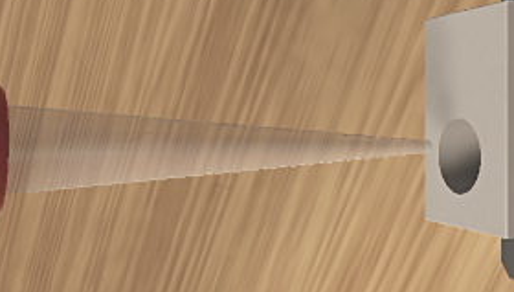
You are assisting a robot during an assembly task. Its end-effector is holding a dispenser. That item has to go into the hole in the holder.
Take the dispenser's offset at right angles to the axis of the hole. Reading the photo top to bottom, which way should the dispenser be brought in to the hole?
Toward the bottom
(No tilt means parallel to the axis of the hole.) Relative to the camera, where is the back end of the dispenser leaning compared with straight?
Toward the camera
